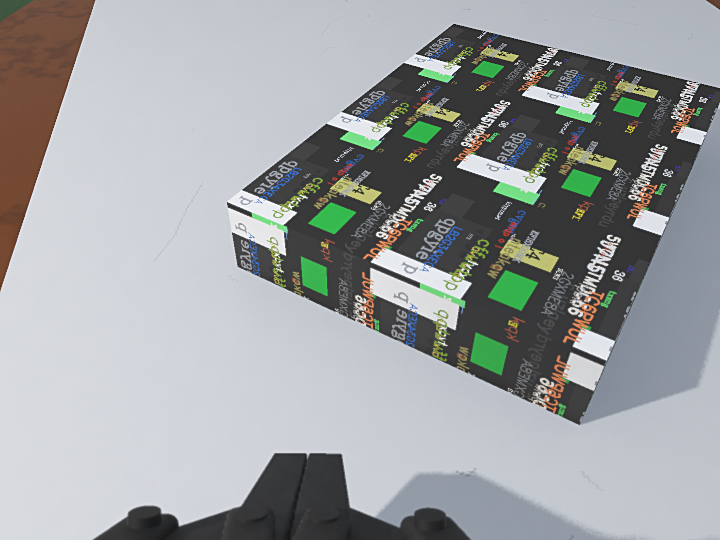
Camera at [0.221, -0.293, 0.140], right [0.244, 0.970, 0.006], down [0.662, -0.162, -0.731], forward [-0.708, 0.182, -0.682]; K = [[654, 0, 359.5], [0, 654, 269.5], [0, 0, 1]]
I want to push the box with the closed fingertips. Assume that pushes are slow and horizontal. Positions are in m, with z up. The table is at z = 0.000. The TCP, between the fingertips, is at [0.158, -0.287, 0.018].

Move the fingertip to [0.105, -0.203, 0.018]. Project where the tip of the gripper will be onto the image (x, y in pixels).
[570, 263]

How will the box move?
It slides, and turns counterclockwise by about 15° (seen from above).

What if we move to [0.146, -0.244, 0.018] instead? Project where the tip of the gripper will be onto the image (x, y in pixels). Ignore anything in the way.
[489, 413]

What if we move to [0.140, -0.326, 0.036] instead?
[82, 418]
